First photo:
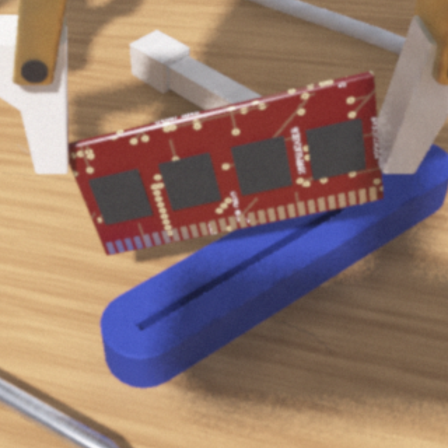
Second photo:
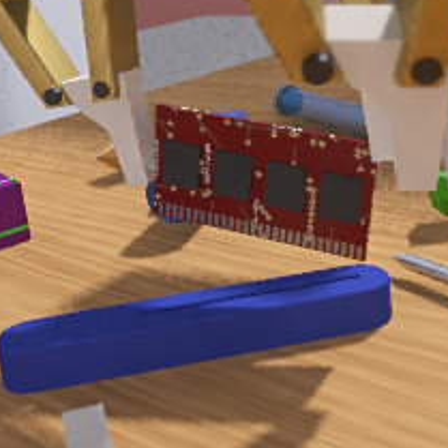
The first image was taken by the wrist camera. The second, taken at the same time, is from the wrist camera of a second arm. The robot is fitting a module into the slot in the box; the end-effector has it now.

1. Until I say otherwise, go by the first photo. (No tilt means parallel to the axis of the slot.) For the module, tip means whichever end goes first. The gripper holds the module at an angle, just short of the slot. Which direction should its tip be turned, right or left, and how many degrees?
Left, 11 degrees

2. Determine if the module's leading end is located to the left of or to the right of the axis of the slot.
left

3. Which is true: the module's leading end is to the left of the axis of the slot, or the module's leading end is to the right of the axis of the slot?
left

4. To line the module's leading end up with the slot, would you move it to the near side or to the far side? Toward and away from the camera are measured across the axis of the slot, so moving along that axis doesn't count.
far side

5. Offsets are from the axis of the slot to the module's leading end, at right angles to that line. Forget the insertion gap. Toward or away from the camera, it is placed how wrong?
Too much toward the camera

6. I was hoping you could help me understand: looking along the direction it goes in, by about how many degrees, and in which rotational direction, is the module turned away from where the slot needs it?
31° clockwise

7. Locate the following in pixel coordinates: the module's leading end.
[239, 226]

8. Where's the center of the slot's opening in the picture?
[245, 263]

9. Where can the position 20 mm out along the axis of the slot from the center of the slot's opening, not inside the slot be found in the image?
[248, 199]

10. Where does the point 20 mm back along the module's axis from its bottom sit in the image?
[222, 154]

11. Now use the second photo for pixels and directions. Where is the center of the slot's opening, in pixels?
[250, 294]

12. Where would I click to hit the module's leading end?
[256, 235]

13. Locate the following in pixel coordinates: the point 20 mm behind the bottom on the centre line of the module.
[260, 163]

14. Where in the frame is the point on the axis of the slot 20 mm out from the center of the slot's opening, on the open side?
[242, 221]

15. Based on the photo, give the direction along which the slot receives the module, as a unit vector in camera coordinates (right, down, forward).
[0.10, 0.96, 0.28]

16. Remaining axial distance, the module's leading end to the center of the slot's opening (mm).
15.1 mm

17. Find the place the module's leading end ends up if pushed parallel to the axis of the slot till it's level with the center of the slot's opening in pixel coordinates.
[262, 289]

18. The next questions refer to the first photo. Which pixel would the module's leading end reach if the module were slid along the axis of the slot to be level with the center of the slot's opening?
[237, 273]

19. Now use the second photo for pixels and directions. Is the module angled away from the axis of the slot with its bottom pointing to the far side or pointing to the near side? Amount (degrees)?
7° to the far side
